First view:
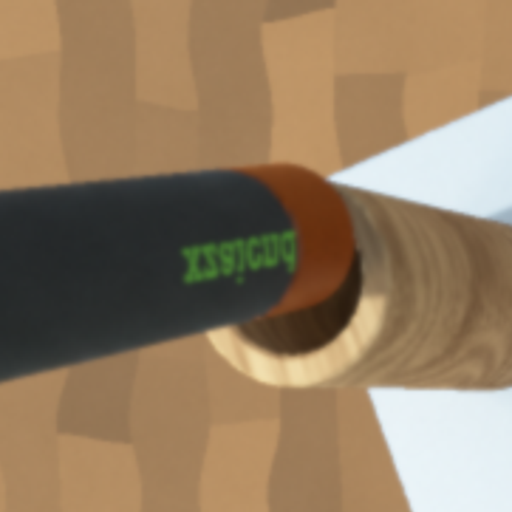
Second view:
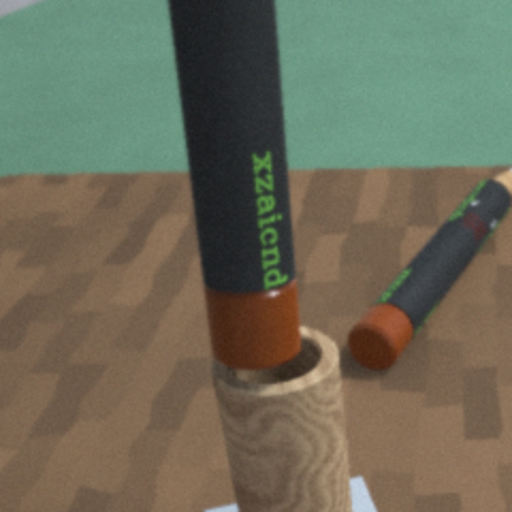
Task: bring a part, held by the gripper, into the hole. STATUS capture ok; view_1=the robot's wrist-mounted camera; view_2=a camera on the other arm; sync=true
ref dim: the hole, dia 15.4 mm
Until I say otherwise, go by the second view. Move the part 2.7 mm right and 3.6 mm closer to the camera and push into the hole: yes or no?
No. That move goes the wrong way. Swing the part's rear end 3 degrees left and 9 degrees closer to the camera, pivoting on its leading end. Shift the part 2.7 mm right and 3.6 mm farther from the camera. Then slide it straight in.
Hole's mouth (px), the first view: [290, 279]
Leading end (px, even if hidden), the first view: [290, 235]
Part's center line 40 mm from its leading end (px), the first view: [57, 275]
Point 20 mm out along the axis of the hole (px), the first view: [186, 265]
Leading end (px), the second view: [257, 354]
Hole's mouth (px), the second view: [274, 356]
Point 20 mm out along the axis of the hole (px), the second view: [259, 248]
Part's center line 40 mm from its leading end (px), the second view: [231, 95]
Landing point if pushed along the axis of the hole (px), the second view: [259, 370]
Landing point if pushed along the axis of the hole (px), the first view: [305, 238]
